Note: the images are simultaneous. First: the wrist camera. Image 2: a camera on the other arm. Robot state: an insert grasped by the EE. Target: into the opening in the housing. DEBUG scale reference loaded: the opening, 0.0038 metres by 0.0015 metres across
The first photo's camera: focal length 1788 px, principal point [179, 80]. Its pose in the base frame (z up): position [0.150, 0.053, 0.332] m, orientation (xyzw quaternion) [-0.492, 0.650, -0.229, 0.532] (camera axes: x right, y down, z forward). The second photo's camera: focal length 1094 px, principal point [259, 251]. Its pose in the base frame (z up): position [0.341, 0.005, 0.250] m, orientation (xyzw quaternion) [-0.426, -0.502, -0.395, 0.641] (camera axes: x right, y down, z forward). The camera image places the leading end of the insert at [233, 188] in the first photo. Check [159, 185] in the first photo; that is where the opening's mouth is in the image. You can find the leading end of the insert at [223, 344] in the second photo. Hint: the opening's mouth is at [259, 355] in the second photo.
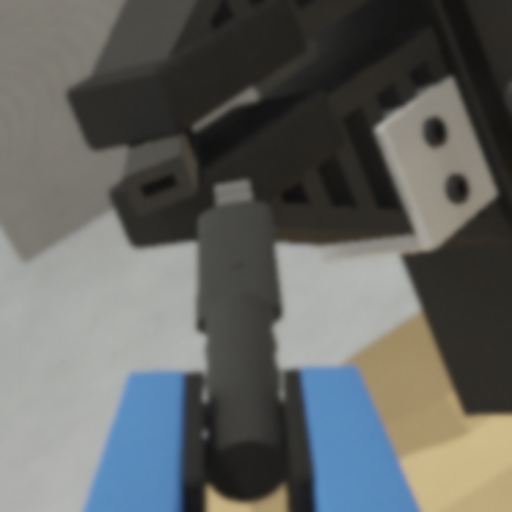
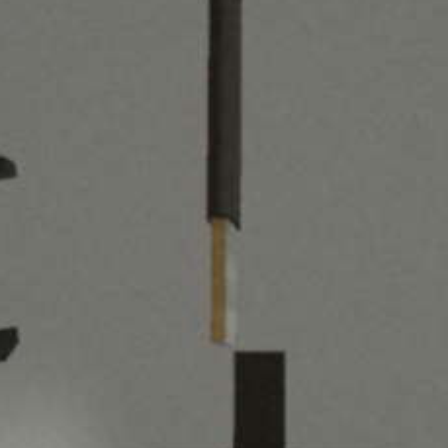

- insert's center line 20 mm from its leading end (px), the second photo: [224, 120]
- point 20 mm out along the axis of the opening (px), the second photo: [259, 146]
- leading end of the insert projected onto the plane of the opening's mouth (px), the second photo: [223, 345]
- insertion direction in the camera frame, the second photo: [0.00, 0.98, -0.20]
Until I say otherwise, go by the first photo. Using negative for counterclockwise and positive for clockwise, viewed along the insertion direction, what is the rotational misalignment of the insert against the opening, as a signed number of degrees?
+12°
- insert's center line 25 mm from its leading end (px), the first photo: [236, 256]
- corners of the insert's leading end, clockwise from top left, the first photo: [215, 185], [248, 179], [251, 190], [217, 196]
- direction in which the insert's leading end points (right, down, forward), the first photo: [0.02, -0.19, 0.98]
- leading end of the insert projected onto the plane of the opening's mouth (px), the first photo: [233, 187]
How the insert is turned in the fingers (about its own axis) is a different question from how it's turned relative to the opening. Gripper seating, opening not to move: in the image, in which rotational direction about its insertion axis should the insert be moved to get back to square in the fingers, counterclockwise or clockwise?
Clockwise
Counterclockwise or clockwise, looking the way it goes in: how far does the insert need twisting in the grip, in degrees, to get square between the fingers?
clockwise, 8 degrees
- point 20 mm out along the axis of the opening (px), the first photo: [153, 238]
